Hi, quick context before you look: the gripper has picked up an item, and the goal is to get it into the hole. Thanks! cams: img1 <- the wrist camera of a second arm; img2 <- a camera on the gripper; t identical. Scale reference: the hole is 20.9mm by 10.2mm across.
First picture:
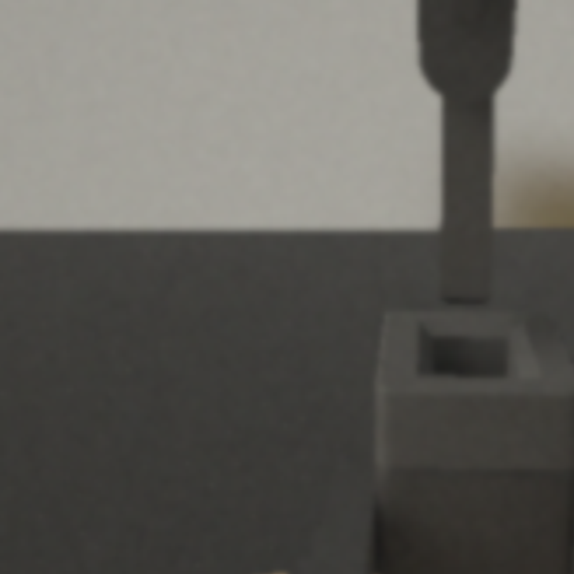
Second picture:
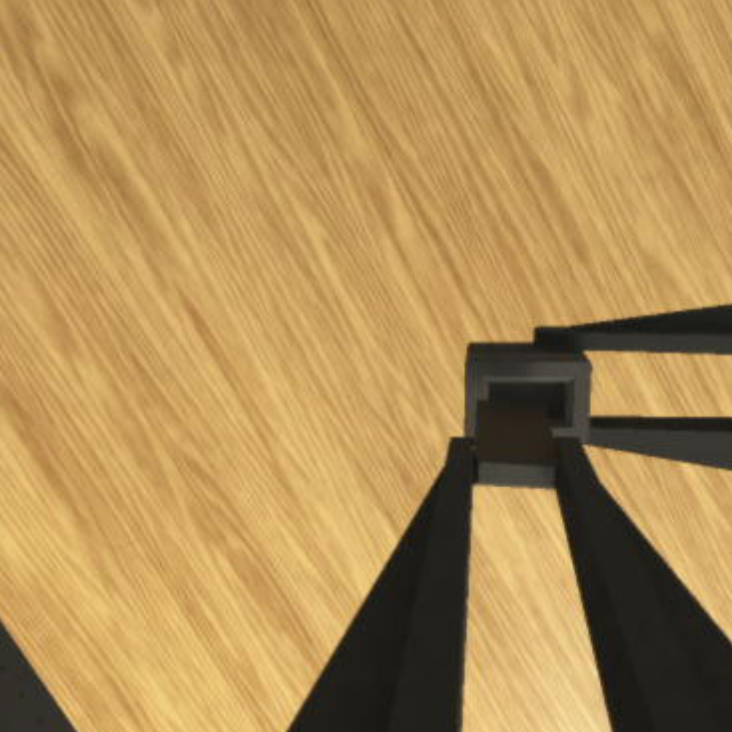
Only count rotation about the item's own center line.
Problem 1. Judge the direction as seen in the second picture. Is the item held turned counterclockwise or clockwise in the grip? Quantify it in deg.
Clockwise, 4°

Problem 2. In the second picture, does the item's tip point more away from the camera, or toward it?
Away

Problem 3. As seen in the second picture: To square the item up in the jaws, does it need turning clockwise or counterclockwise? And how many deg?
Counterclockwise, 4°
